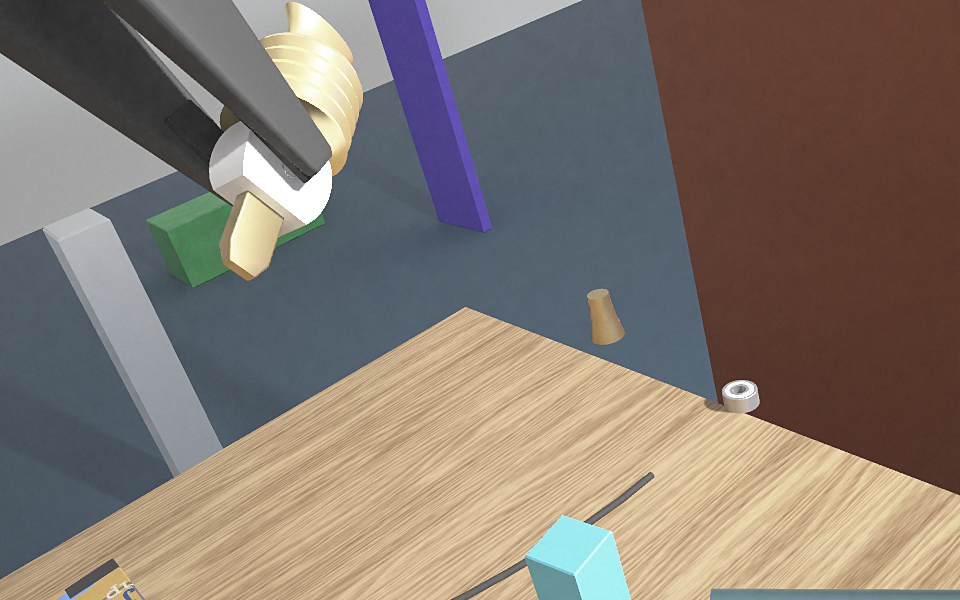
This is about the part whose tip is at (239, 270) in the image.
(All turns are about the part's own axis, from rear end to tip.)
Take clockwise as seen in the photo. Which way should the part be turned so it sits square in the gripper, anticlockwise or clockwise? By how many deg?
10° anticlockwise

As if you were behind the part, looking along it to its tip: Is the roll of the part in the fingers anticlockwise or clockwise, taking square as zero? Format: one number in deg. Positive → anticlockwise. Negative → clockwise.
10

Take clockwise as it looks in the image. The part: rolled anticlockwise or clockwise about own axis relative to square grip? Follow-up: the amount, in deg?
10° clockwise

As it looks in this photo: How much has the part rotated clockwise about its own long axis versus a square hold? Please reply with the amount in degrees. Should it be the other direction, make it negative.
10

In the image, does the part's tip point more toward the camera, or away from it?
Toward
